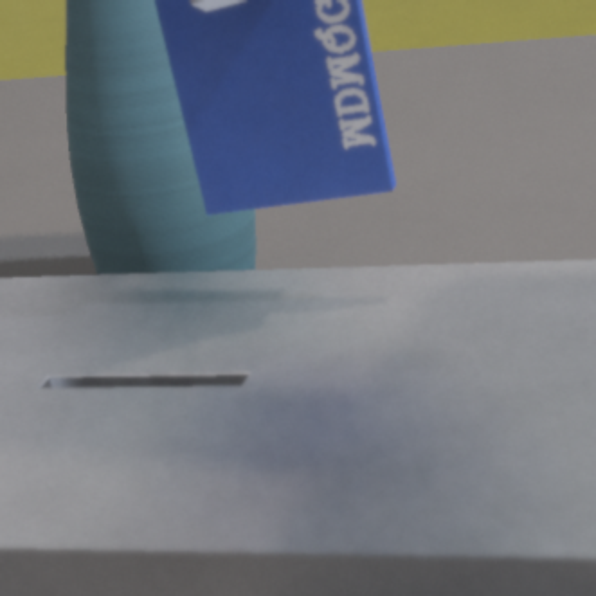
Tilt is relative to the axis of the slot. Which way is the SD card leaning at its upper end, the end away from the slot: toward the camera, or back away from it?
Back away from it
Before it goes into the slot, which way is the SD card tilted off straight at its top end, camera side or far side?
Far side
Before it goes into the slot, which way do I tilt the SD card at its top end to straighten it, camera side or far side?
Camera side
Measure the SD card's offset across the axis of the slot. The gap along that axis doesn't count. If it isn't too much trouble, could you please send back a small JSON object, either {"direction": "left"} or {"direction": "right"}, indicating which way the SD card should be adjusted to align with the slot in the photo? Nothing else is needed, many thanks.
{"direction": "left"}
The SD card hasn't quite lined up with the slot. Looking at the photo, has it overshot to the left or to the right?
It has overshot to the right.
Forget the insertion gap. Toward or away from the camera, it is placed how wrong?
Too far away from the camera
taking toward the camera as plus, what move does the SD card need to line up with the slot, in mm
+17.0 mm
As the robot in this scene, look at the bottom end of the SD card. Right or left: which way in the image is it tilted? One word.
right
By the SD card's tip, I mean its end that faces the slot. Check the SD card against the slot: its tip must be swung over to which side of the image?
Left
